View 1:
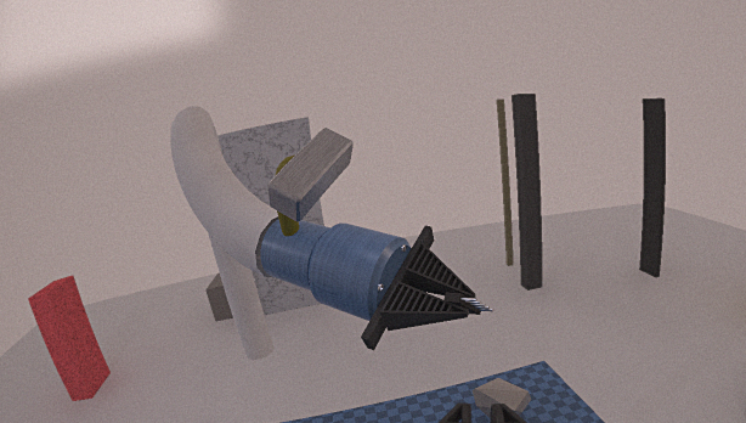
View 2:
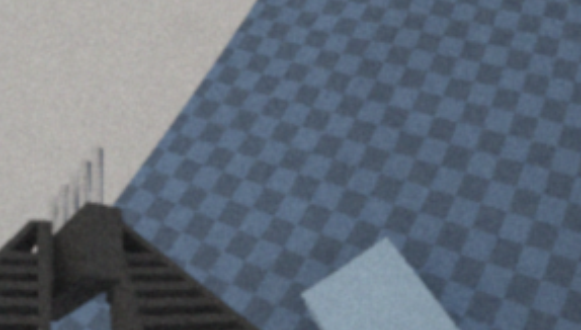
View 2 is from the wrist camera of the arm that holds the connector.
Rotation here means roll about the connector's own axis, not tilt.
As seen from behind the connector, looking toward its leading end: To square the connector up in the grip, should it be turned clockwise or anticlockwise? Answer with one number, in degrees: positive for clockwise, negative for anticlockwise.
-18
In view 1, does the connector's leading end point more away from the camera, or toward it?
Toward
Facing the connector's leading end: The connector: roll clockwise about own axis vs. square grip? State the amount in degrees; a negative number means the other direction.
-18
